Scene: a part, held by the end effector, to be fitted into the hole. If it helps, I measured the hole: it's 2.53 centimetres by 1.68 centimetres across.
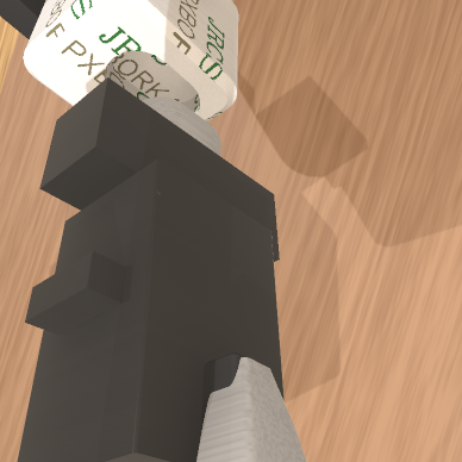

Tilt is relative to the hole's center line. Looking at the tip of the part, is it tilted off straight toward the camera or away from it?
Toward
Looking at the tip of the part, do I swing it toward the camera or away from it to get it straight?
Away
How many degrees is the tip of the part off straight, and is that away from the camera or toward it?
2°, toward the camera
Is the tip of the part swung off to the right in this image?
No.
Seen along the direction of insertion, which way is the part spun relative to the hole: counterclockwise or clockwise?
It's spun counterclockwise.
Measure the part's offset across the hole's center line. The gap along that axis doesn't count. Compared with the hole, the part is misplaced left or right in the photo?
Right
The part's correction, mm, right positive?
-6 mm
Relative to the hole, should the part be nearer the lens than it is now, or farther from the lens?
Farther
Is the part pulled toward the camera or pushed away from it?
pulled
